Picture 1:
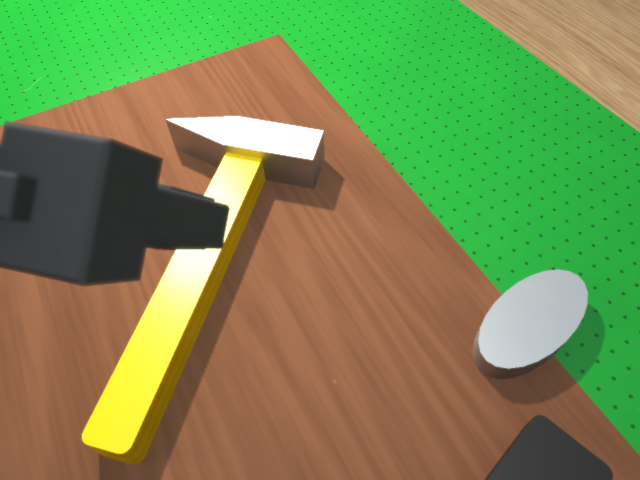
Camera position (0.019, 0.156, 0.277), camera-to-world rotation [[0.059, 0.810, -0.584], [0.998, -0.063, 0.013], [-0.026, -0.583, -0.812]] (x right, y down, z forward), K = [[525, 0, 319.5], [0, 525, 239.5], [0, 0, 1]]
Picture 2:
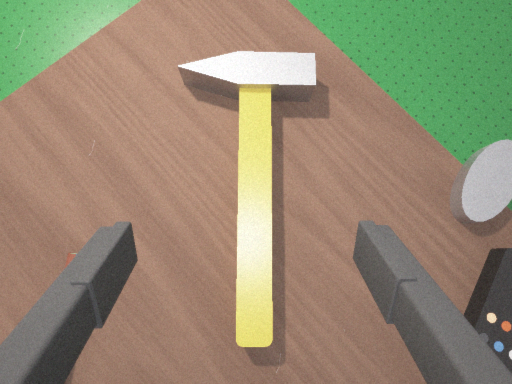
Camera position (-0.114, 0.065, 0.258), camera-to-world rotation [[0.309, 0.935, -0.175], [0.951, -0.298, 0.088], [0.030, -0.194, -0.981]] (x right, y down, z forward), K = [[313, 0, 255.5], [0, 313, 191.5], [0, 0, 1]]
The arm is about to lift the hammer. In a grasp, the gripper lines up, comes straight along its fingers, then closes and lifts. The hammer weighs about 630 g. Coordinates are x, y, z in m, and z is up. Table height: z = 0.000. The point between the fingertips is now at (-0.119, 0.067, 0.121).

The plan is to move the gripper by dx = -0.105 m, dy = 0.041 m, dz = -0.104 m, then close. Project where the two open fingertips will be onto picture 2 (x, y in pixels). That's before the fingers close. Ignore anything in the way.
(197, 108) and (312, 109)

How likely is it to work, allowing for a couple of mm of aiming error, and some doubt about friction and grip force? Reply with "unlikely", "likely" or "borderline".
likely

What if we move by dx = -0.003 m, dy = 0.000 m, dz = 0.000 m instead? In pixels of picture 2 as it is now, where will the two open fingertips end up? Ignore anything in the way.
(133, 234) and (352, 233)

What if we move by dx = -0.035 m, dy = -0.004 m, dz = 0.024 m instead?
(79, 151) and (333, 151)
